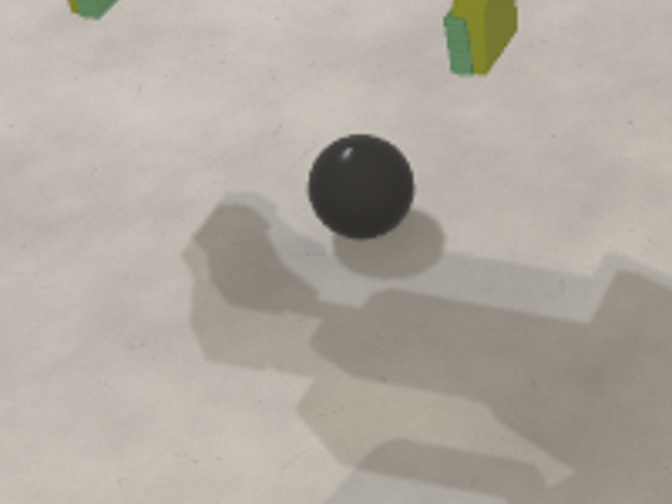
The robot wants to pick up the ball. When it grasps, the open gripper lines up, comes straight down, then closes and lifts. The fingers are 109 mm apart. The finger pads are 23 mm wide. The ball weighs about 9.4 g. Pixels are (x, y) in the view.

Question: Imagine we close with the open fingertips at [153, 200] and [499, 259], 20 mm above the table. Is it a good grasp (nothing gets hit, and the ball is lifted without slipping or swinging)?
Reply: No
